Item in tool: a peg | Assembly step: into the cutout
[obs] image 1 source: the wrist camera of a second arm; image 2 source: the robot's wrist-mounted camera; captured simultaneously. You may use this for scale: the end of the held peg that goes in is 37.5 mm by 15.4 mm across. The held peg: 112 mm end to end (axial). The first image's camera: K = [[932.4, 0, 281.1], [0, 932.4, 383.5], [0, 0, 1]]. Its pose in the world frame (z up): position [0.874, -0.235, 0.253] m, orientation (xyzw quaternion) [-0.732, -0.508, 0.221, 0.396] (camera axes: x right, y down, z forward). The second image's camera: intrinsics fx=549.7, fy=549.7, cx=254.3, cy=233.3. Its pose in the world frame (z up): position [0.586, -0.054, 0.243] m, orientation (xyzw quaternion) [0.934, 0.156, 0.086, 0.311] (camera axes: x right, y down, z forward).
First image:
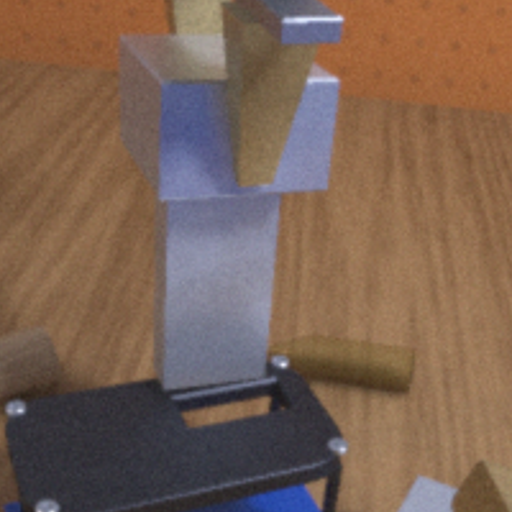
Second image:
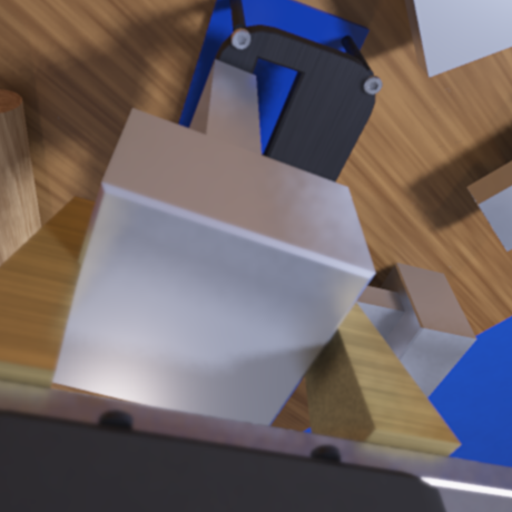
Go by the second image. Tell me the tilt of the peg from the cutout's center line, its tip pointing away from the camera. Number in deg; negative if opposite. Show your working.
Tip at [217, 114]
50 mm back along its center line: [211, 180]
If it were straight, that would be at [218, 187]
The difference has a component of 7.1 px nearer to the camera
At about 2.88 px/mm, that's 7.1 / 2.88 = 2.5 mm
Its back end leans asin(2.5 / 50) = 3° that way, so its tip points further from the camera
=> +3
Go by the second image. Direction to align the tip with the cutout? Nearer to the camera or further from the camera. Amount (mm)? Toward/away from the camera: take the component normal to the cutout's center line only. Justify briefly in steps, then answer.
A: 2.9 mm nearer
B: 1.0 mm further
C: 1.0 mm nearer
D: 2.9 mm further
The second image: tip at [217, 114], cutout at [261, 114]
The first image: tip at [208, 372], cutout at [234, 401]
Let g be the gap along the axis, d the offset away from the second image's camera, and s the offset to the right in the second image
s ≈ -16.5 mm
In the second image it looks -3.0 mm out along the axis: 0.43 g + 0.9 d + 0.08 s = -3.0
In the first image it looks 10.0 mm out along the axis: 0.79 g - 0.44 d - 0.42 s = 10.0
Solving: g = 2.2 mm, d = -2.9 mm
=> D
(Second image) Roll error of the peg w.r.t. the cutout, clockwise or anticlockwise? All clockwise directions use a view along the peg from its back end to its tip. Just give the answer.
clockwise
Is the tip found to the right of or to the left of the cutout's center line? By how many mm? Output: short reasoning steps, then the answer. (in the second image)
Tip at [217, 114], cutout at [261, 114]
Gap along the axis ≈ 2.4 mm
Pushed straight in, it lands at [216, 111]
Its miss has a component of 44.0 px to the left
Scale that way ≈ 2.67 px/mm
Offset = 44.0 / 2.67 = 16.5 mm
=> left, 16.5 mm
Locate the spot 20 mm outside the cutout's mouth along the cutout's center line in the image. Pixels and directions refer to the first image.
[237, 355]
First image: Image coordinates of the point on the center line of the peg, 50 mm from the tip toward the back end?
[215, 246]
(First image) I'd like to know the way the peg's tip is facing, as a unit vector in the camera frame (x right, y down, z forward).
[-0.08, 0.84, 0.54]
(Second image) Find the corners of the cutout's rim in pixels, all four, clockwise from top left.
[258, 59], [302, 74], [264, 163], [224, 152]
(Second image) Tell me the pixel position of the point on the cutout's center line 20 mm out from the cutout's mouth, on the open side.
[265, 139]
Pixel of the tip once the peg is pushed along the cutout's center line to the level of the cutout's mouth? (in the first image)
[208, 377]
